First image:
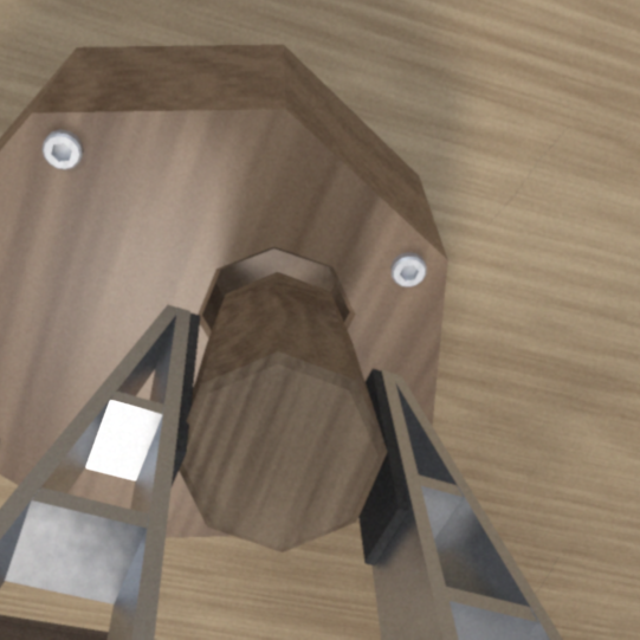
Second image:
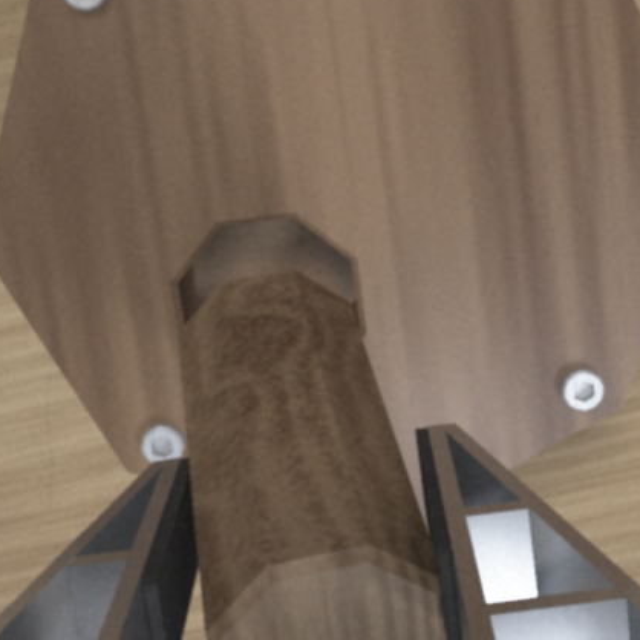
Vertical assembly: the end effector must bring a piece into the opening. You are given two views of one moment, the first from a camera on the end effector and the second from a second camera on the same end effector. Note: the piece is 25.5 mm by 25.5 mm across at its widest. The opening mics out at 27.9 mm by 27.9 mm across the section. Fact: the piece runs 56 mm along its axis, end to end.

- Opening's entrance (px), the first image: [276, 316]
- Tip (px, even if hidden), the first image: [279, 341]
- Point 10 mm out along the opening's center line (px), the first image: [276, 344]
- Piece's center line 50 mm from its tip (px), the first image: [280, 440]
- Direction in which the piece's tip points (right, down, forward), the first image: [-0.03, -0.22, 0.98]
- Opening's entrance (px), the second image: [269, 308]
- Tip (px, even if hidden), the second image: [268, 342]
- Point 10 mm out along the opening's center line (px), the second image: [266, 327]
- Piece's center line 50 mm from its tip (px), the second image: [323, 604]
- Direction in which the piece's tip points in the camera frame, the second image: [-0.19, -0.47, 0.86]
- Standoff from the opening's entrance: 11.5 mm
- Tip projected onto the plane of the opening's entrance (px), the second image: [271, 319]
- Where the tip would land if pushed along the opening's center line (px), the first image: [279, 308]
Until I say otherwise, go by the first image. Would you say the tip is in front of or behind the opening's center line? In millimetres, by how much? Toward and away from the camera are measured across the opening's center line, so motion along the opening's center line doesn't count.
In front, 1.8 mm
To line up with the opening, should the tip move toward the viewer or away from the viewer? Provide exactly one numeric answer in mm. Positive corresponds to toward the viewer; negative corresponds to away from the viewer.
-1.8
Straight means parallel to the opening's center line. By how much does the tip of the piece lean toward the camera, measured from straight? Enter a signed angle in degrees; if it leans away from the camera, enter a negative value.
-20°
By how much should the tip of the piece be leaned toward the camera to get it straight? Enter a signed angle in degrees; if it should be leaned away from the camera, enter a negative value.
20°
